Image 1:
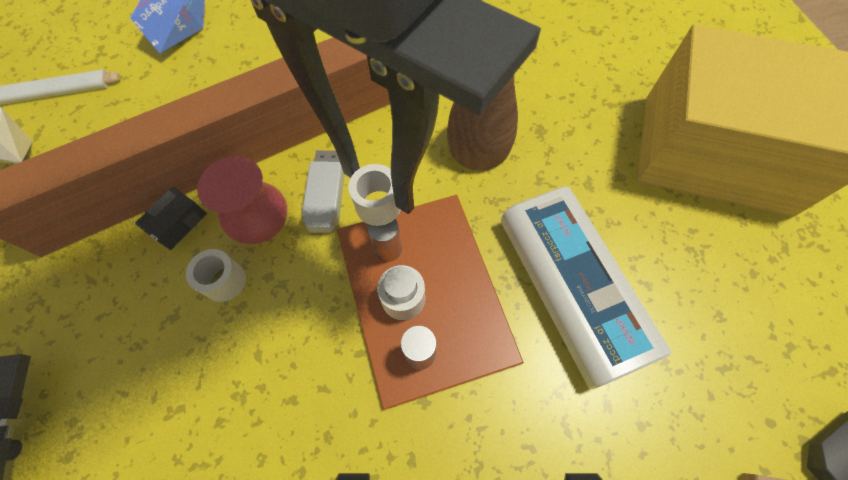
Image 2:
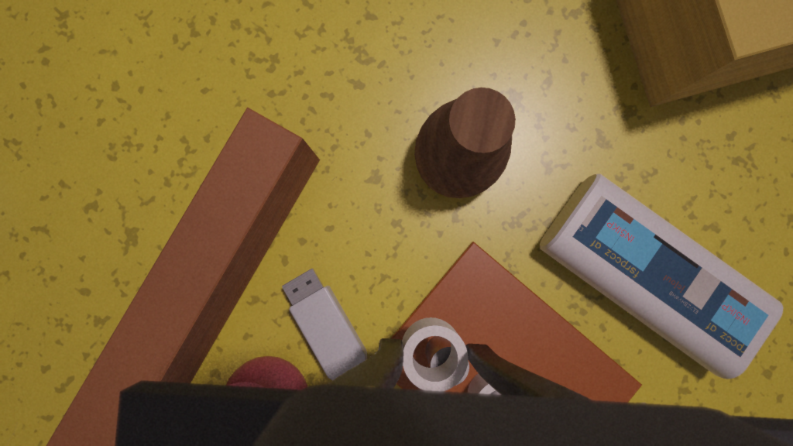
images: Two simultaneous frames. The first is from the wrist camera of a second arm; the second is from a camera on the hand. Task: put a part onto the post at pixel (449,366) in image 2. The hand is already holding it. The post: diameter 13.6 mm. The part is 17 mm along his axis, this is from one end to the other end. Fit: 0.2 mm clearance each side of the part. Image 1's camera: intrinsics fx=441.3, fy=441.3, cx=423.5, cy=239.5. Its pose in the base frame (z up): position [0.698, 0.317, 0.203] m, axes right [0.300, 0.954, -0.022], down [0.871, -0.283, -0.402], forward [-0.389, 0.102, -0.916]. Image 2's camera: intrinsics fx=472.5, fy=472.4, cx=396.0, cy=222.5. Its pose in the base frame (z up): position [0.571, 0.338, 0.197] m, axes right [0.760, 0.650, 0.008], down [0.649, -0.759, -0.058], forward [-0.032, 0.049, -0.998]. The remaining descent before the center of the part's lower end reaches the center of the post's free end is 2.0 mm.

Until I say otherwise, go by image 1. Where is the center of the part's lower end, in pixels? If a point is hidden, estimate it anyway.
[378, 205]
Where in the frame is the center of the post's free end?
[382, 226]
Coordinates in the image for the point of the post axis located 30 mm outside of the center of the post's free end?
[374, 192]
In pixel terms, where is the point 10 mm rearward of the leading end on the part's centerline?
[375, 194]
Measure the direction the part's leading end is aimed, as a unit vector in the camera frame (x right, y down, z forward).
[0.02, 0.40, 0.92]
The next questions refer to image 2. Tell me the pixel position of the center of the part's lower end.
[430, 347]
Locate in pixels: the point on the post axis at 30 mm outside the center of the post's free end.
[462, 392]
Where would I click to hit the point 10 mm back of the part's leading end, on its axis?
[433, 353]
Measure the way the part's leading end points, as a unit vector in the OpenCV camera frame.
[-0.01, 0.05, 1.00]
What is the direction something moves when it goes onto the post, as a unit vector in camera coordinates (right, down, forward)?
[-0.01, 0.06, 1.00]
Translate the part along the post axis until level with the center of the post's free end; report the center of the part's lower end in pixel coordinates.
[430, 345]
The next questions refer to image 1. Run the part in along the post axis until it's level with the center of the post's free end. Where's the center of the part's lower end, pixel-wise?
[379, 207]
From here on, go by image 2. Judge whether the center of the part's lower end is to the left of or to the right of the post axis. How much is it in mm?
7 mm left
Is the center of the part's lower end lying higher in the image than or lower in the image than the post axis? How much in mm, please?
7 mm higher
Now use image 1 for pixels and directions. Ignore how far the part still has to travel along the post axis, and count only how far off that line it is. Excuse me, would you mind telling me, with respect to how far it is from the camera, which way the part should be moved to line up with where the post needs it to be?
Nearer the camera
